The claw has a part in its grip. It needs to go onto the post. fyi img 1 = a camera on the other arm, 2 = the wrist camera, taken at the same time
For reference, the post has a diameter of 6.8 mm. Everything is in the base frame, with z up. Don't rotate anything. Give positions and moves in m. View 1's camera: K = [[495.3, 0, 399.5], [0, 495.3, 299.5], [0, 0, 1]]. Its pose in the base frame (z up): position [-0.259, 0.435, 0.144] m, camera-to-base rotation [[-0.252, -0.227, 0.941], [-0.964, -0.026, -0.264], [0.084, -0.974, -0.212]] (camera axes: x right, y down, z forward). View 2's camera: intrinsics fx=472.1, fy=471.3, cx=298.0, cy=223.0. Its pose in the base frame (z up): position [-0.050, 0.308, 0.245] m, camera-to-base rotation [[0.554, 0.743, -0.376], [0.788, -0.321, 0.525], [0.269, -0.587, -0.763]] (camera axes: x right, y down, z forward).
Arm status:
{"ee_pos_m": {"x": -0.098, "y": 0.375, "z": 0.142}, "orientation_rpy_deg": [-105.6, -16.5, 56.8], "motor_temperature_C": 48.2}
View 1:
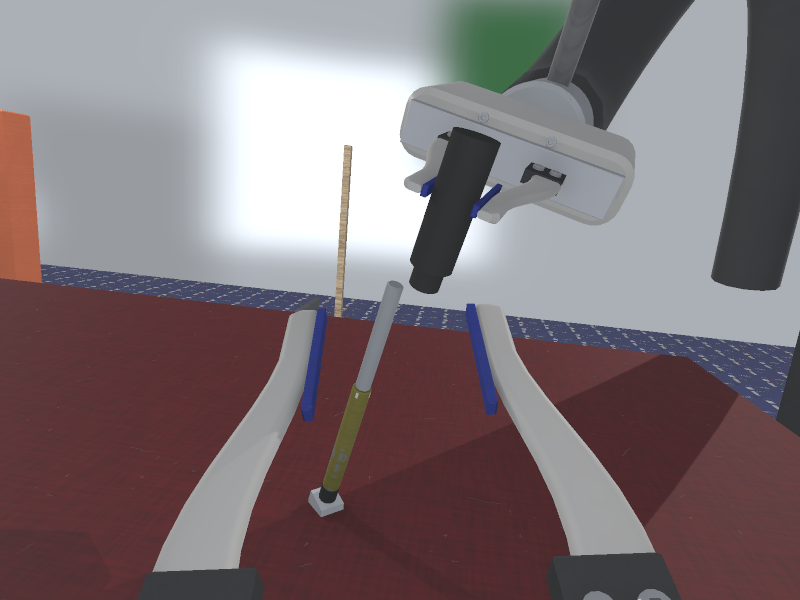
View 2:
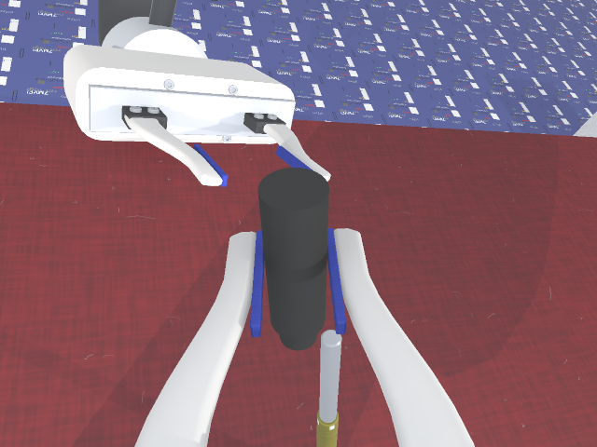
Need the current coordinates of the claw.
{"x": -0.098, "y": 0.375, "z": 0.142}
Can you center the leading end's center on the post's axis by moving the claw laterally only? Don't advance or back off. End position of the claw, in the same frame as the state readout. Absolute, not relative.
{"x": -0.093, "y": 0.384, "z": 0.145}
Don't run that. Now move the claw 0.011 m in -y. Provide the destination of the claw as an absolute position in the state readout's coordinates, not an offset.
{"x": -0.098, "y": 0.364, "z": 0.142}
